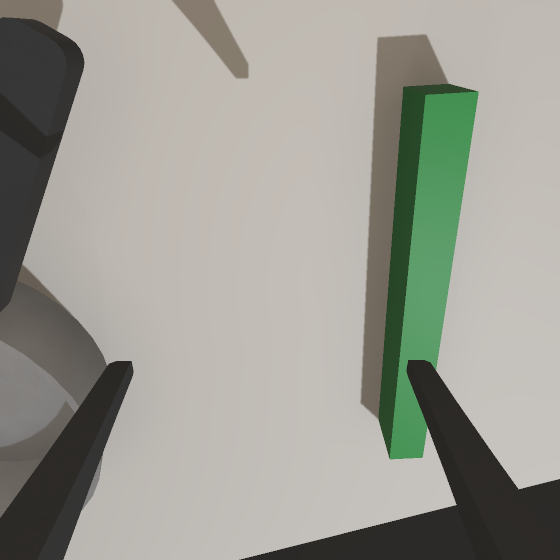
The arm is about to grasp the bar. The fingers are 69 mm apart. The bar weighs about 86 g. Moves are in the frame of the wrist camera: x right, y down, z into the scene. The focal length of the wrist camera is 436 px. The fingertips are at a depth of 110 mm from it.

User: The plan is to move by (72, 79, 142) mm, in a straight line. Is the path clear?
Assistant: Yes

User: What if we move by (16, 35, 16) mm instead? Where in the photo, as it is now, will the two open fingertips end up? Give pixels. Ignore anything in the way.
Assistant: (206, 476) and (445, 474)

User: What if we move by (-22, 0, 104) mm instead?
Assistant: (159, 324) and (299, 323)

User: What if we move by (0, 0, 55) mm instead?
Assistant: (182, 337) and (364, 336)
